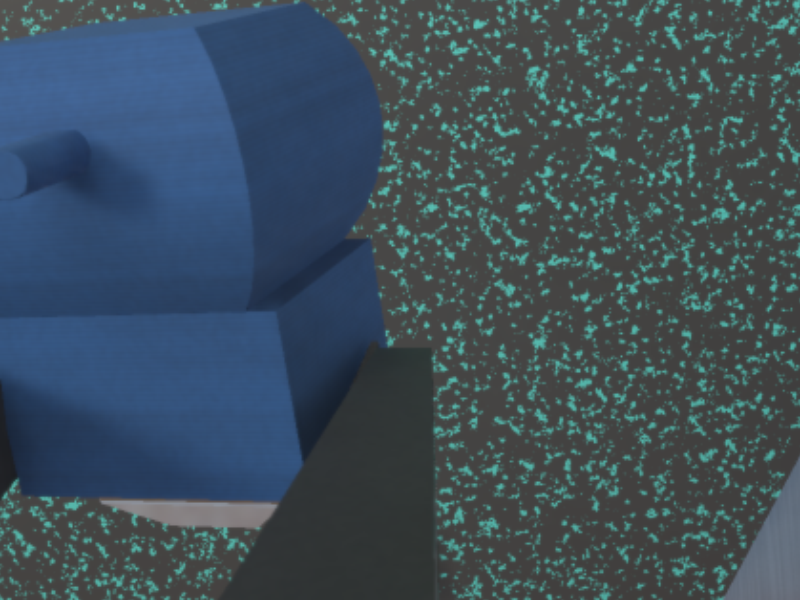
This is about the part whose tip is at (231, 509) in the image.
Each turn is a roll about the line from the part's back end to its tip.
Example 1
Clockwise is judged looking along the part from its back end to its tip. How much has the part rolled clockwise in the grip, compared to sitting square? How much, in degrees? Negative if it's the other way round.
+13
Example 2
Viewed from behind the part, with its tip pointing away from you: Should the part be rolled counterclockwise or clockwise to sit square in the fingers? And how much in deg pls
13° counterclockwise
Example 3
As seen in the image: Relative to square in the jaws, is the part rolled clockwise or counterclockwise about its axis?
Clockwise
